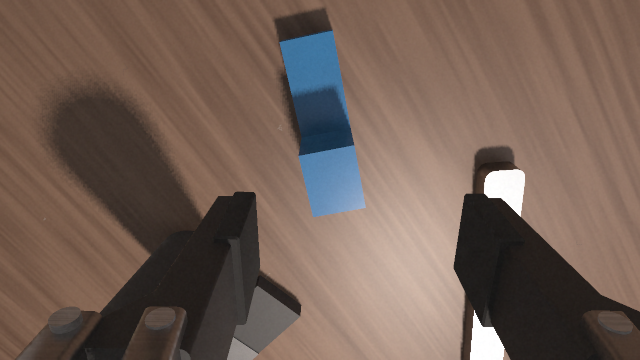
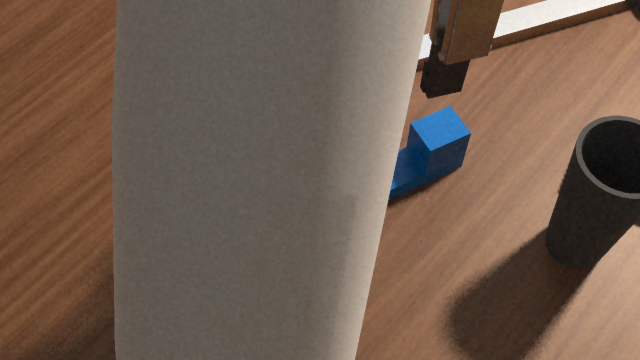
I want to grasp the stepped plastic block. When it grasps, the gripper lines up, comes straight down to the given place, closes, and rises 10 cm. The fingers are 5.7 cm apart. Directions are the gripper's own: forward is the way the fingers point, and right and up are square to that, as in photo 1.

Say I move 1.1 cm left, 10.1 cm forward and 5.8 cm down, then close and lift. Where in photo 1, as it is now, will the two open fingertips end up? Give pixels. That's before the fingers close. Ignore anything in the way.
[270, 230] and [371, 231]

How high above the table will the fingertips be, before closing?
3.2 cm

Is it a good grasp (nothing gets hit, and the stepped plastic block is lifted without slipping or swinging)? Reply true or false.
false

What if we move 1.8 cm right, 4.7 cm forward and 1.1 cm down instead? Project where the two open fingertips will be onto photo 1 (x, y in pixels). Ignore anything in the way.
[322, 195] and [464, 196]

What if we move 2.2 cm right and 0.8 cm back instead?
[337, 247] and [551, 249]

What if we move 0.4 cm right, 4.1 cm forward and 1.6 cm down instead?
[285, 213] and [431, 215]

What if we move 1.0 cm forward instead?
[262, 214] and [447, 215]

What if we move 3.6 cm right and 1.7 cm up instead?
[389, 175] and [602, 177]

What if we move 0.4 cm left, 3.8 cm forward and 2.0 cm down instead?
[265, 226] and [412, 227]

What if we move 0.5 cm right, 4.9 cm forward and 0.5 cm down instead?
[290, 181] and [433, 182]
